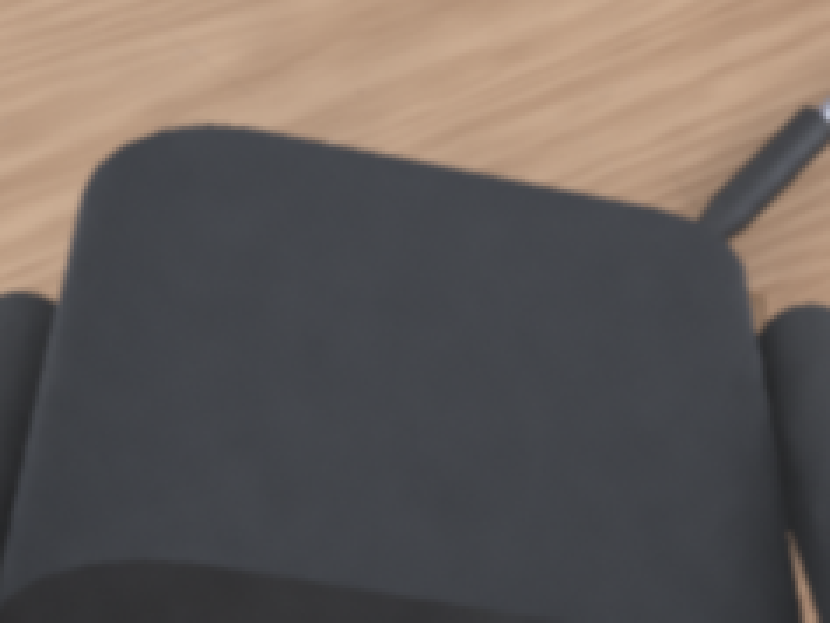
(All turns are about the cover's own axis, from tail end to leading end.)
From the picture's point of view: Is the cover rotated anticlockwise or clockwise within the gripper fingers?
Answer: clockwise

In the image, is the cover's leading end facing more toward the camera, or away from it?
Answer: away
